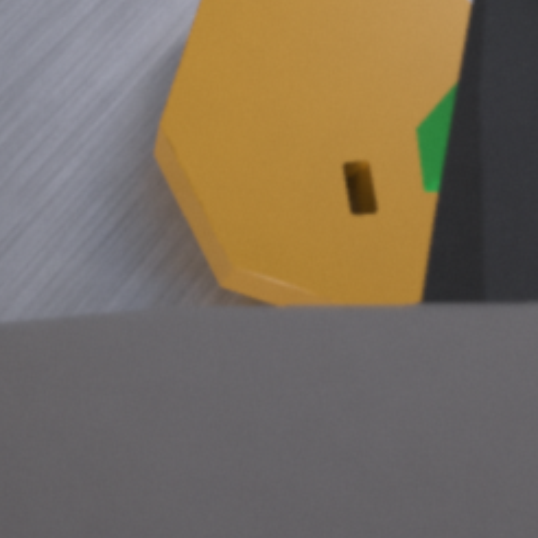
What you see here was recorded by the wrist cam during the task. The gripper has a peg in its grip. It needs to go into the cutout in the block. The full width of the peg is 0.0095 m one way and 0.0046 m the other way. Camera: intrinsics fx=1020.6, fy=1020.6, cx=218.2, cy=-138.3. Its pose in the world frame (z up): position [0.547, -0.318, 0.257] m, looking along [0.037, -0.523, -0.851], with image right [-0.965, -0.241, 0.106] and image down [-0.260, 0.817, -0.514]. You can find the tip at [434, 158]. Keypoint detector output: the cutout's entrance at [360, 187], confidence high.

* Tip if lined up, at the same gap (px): [454, 85]
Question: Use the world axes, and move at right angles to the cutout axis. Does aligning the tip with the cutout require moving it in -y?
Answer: Yes
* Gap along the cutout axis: 63.9 mm
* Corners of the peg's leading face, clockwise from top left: [415, 126], [445, 126], [454, 192], [423, 192]
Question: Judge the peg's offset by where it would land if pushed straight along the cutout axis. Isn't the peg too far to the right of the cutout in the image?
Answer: No
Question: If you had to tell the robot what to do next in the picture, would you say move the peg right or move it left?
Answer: I'd say move it right.
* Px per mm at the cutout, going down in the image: 5.0
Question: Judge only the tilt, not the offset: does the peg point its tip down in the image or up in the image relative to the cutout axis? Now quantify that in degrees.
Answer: Unclear from this view: somewhere between 16 degrees up and 18 degrees down. I'd look again from closer, or from another side.
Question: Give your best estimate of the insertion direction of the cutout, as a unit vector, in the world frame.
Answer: [0.00, 0.00, -1.00]
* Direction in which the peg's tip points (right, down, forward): [-0.10, 0.53, 0.84]
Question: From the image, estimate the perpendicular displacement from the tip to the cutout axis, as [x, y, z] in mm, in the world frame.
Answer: [-1.4, -11.9, 0.0]
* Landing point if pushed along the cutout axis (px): [343, 244]
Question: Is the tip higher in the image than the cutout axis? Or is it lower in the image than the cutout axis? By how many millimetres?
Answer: Lower, 11.2 mm
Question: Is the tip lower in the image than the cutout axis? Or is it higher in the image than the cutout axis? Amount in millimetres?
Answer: Lower, 11.2 mm
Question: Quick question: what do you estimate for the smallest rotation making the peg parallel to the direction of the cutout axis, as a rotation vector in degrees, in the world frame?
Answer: [-1, 0, 0]
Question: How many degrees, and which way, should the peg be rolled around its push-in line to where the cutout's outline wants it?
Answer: 5° counterclockwise.
